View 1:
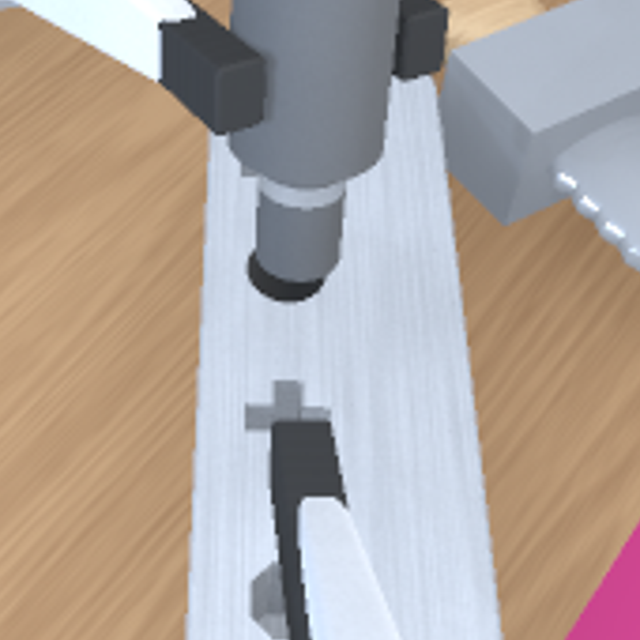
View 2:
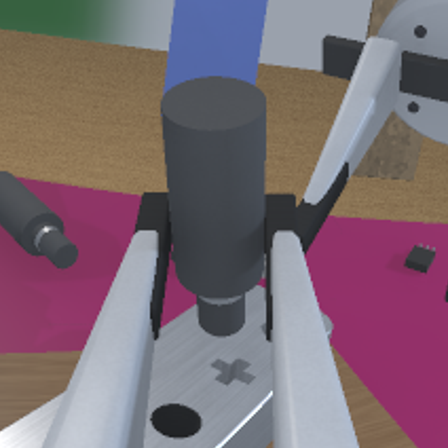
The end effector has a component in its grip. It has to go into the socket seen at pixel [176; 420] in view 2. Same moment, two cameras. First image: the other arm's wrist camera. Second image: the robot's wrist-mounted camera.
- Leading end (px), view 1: [297, 256]
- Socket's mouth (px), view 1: [286, 269]
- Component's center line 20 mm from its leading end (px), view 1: [305, 137]
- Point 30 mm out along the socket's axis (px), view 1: [298, 151]
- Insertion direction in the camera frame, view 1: [0.02, 0.67, 0.74]
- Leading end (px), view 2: [222, 320]
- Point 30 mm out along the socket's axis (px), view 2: [187, 332]
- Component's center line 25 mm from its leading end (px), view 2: [218, 250]
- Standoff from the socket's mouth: 25.4 mm
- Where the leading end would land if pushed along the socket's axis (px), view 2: [210, 391]
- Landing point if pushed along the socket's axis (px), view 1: [286, 351]
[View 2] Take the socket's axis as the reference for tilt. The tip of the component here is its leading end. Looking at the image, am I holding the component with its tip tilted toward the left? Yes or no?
No
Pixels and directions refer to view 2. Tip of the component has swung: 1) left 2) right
2
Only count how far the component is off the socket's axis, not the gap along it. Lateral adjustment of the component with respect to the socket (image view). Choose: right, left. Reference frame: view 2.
Left
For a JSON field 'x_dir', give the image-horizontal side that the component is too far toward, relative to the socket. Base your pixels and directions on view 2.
right
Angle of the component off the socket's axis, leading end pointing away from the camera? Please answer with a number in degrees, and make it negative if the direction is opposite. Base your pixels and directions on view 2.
15
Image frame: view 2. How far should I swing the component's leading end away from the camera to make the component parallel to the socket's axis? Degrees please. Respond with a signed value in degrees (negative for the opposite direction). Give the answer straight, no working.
-15
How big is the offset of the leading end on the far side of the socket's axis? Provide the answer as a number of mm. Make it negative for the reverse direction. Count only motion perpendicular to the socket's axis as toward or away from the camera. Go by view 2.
13.6
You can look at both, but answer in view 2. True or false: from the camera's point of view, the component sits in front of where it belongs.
False
